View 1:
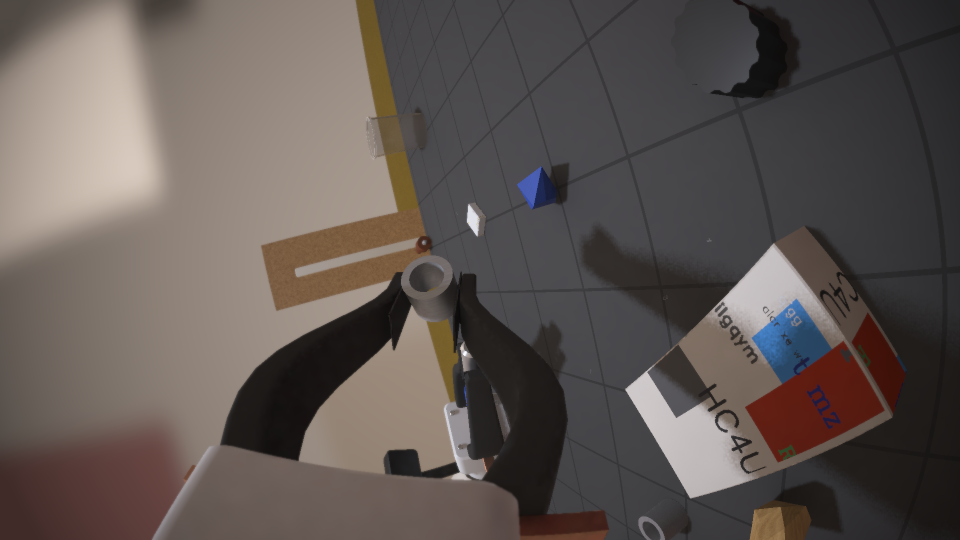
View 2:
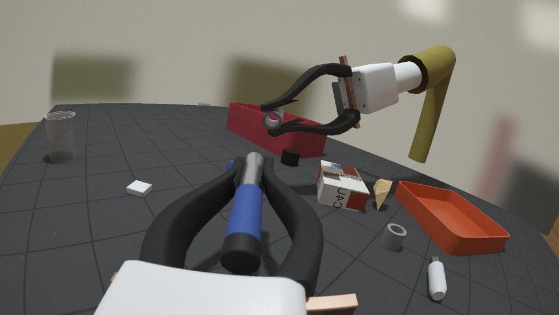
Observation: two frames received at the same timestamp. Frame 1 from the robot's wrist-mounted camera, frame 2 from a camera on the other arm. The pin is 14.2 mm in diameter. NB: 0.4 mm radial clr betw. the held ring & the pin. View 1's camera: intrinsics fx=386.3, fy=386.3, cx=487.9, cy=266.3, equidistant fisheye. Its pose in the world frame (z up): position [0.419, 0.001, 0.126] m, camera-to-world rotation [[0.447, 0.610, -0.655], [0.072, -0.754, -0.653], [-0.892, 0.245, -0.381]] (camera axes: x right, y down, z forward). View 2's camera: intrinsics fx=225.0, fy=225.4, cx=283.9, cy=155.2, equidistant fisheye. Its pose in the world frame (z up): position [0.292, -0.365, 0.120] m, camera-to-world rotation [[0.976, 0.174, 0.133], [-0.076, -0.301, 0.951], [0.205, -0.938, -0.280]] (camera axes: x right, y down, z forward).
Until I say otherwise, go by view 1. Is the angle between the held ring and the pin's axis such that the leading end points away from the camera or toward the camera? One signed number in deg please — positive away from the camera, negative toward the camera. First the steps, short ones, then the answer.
Leading end at x=437, y=300
10 mm back along its center line: x=431, y=288
If it were straight, that would be at x=434, y=285
The difference has a component of 2.6 px toward the camera
At about 1.66 px/mm, that's 2.6 / 1.66 = 1.6 mm
Its tail end leans asin(1.6 / 10) = 9° that way, so its leading end points away from the camera
Answer: +9
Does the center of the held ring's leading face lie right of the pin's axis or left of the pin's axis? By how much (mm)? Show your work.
Leading end at x=437, y=300, pin at x=472, y=346
Gap along the axis ≈ 63.2 mm
Pushed straight on, it lands at x=450, y=372
Its miss has a component of 24.8 px left
Scale that way ≈ 1.69 px/mm
Offset = 24.8 / 1.69 = 14.7 mm
Answer: 14.7 mm left
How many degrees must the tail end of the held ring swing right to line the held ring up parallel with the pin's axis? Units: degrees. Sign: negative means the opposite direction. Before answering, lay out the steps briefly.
Leading end at x=437, y=300
10 mm back along its center line: x=431, y=288
If it were straight, that would be at x=434, y=285
The difference has a component of 3.1 px left
At about 2.31 px/mm, that's 3.1 / 2.31 = 1.3 mm
Its tail end leans asin(1.3 / 10) = 7° that way, so its leading end points right
Answer: +7
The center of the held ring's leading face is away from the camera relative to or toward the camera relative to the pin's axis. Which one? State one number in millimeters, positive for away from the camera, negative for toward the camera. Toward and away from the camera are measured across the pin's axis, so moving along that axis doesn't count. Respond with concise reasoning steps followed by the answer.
View 1: leading end at x=437, y=300, pin at x=472, y=346
View 2: leading end at x=272, y=120, pin at x=254, y=159
Let g be the gap along the axis, d the offset away from view 1's camera, and s the offset to the right in view 1
s ≈ -14.6 mm
In view 1 it looks 21.8 mm out along the axis: 0.57 g + 0.82 d + 0.04 s = 21.8
In view 2 it looks 11.7 mm across the axis (right is positive): -0.96 d + 0.29 s = 11.7
Solving: g = 63.1 mm, d = -16.6 mm
Answer: -16.6
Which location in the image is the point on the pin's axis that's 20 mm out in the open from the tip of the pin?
x=470, y=326
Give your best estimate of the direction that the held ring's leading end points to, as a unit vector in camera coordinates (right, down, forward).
[0.13, 0.59, 0.80]
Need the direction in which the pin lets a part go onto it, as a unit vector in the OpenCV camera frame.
[0.02, 0.72, 0.69]
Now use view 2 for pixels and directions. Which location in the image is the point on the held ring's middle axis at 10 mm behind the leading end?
x=273, y=117
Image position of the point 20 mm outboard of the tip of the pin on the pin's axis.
x=256, y=150
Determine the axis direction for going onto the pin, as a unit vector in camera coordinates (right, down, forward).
[0.05, 0.40, -0.92]
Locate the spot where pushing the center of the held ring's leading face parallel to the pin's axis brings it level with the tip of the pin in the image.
x=272, y=140
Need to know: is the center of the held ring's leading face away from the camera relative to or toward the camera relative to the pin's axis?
Toward
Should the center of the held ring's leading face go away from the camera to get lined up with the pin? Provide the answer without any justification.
Yes
